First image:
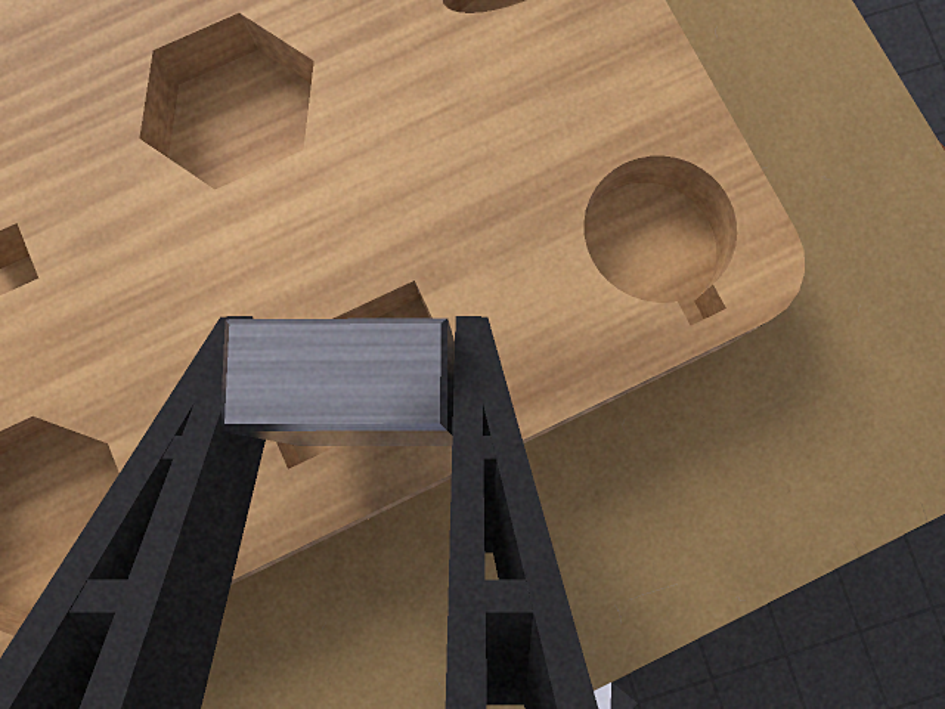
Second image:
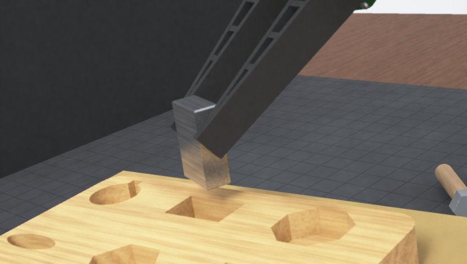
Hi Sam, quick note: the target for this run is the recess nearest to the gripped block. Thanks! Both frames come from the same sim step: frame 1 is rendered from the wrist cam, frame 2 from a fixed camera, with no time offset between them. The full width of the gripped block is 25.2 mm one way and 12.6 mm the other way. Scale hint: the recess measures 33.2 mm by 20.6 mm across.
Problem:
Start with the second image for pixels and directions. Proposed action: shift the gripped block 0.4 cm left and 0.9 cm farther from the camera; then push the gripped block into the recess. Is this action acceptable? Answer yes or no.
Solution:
No. That move goes the wrong way. Turn the gripped block 26° counterclockwise, as seen from its rear end. Move the gripped block 0.4 cm left and 0.9 cm closer to the camera. Then guide it straight in.

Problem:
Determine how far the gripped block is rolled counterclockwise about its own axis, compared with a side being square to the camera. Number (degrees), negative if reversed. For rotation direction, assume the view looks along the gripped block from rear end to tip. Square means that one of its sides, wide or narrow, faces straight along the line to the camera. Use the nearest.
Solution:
23
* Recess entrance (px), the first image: (352, 373)
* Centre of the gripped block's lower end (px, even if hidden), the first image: (382, 406)
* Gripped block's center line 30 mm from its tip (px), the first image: (348, 383)
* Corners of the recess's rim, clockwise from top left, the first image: (241, 361), (414, 280), (464, 385), (288, 469)
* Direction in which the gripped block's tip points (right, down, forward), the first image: [0.03, 0.16, 0.99]
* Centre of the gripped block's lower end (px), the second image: (207, 180)
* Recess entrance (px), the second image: (204, 208)
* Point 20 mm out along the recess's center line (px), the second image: (197, 169)
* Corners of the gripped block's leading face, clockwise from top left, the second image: (186, 176), (206, 170), (228, 183), (207, 190)
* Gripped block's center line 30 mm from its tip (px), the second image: (197, 121)
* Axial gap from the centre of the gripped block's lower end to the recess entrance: 1.0 cm
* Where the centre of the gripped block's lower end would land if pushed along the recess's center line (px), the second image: (210, 199)
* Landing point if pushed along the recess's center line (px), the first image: (390, 412)

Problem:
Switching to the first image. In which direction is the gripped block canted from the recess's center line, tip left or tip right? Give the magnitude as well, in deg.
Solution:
Right, 1°
